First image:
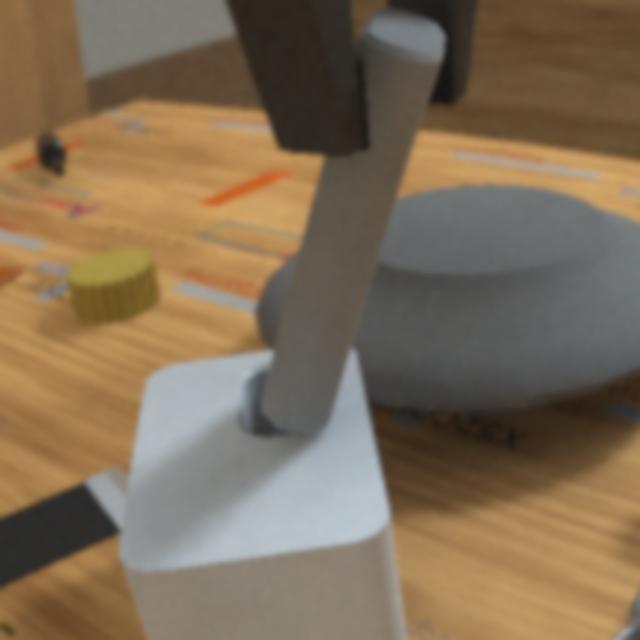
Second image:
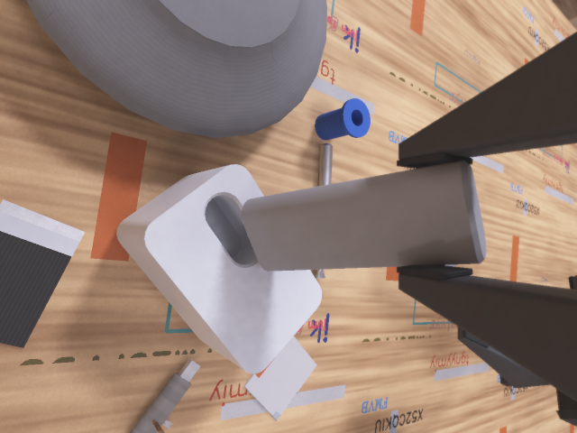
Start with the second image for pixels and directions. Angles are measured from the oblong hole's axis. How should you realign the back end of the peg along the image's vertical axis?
Tilt it down
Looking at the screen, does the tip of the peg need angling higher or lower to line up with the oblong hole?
Higher
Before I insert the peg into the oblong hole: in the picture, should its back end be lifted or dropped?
Dropped
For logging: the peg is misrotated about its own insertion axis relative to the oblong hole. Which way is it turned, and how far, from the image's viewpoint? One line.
clockwise 10 degrees
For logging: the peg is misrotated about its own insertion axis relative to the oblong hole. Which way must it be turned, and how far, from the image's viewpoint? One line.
counterclockwise 10 degrees
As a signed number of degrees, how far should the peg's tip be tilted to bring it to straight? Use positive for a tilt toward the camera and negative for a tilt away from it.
-19°
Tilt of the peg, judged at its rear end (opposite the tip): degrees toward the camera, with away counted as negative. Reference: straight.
-19°
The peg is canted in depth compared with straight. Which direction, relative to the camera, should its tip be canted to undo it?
Away from the camera
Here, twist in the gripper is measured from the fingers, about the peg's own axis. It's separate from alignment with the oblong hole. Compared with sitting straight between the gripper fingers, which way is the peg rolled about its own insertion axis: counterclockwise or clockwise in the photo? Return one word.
counterclockwise
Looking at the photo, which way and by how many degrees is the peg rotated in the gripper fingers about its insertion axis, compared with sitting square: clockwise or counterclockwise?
counterclockwise, 25°
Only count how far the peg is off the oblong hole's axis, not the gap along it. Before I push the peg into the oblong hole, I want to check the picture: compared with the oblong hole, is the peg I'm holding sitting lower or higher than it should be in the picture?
lower
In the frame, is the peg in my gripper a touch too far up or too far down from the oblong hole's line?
down
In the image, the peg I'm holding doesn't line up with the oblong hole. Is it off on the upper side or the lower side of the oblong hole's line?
lower
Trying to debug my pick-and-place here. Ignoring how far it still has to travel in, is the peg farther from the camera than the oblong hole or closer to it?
Farther
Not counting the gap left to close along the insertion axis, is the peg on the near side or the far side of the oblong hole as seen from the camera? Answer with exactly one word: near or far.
far
